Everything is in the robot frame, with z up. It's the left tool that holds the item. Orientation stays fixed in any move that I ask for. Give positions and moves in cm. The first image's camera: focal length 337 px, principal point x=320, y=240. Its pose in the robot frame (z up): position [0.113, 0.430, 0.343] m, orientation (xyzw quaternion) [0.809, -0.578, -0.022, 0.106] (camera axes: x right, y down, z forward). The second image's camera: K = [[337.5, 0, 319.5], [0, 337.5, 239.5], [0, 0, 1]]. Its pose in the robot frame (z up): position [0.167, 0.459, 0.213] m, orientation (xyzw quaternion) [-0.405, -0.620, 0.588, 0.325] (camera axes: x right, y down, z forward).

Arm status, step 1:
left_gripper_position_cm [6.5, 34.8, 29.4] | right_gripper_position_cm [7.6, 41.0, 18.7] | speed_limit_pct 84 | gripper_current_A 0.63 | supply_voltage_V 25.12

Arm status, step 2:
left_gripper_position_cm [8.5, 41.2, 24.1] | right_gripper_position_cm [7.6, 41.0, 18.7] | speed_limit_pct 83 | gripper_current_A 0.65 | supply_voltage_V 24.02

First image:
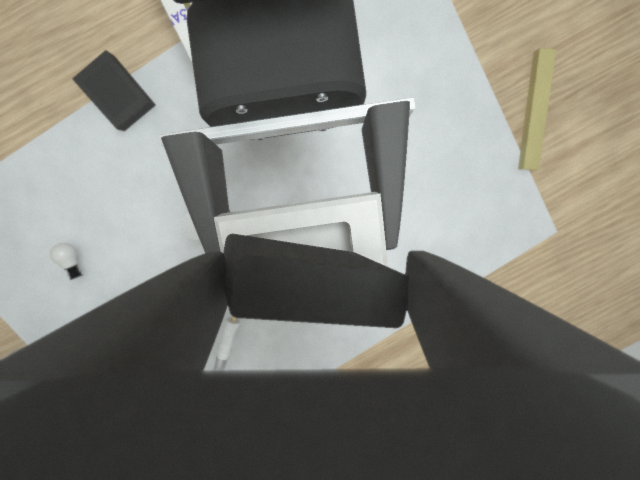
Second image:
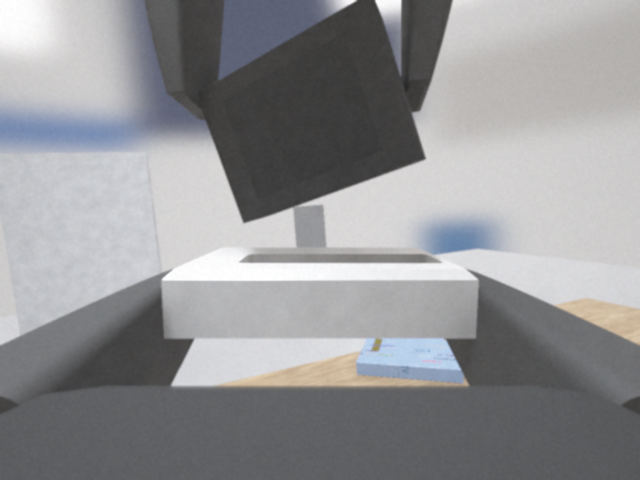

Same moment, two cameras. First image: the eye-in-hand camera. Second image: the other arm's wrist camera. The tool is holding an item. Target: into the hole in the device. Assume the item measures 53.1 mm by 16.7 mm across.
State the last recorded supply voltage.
24.02 V

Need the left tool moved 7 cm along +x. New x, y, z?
[15.5, 41.2, 24.1]

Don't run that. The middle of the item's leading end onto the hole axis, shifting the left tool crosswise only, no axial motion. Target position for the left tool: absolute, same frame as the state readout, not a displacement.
[8.6, 41.5, 24.1]
